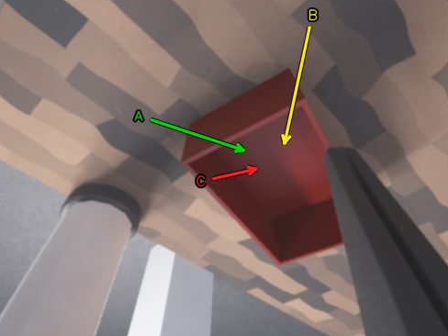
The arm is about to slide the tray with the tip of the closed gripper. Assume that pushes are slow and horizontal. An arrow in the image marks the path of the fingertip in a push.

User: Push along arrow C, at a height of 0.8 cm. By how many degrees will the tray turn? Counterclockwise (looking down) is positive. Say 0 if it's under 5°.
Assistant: 0
